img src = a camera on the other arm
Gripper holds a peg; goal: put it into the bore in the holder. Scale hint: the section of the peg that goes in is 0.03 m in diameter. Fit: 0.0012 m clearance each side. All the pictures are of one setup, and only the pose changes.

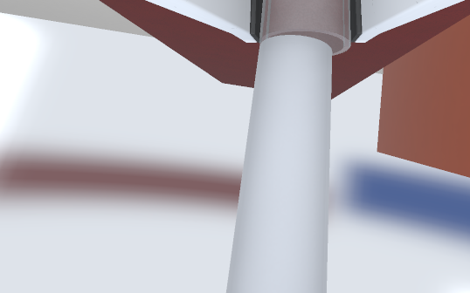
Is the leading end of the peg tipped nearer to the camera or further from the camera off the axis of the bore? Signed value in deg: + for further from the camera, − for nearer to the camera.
5

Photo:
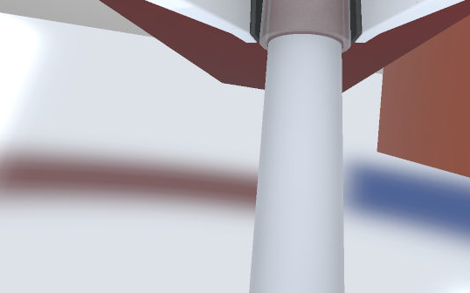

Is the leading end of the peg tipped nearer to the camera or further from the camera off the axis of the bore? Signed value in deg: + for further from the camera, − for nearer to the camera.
0

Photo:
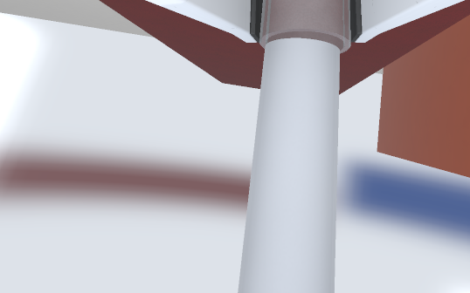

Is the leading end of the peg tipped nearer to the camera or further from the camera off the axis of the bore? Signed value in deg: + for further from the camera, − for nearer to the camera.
-1

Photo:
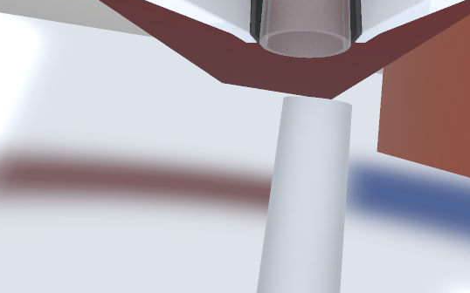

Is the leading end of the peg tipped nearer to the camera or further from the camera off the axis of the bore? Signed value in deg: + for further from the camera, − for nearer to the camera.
-1

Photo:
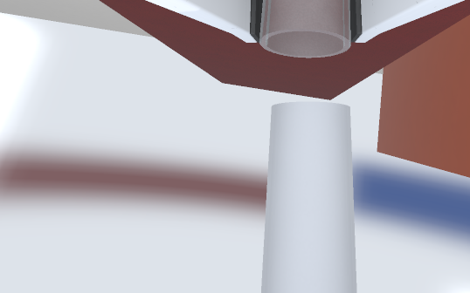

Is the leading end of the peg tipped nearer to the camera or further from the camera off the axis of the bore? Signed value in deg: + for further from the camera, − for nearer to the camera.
1

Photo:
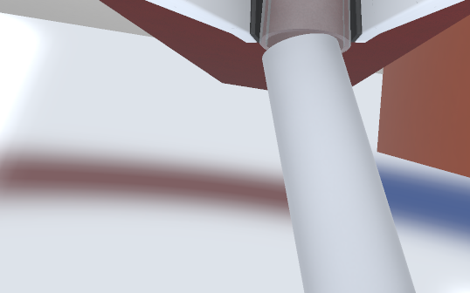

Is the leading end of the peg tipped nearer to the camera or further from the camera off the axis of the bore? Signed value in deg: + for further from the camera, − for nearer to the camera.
7

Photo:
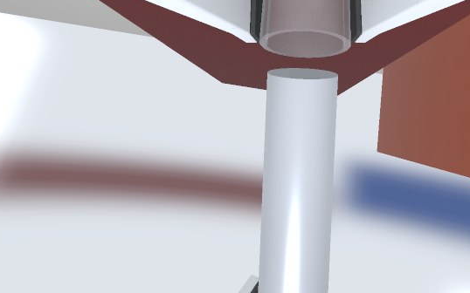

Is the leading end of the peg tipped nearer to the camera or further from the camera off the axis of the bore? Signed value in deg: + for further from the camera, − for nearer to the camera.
-22

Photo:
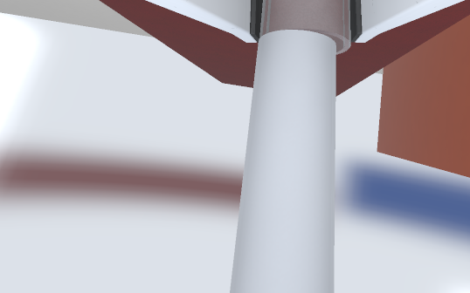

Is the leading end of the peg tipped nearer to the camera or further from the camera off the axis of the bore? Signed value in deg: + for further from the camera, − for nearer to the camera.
2
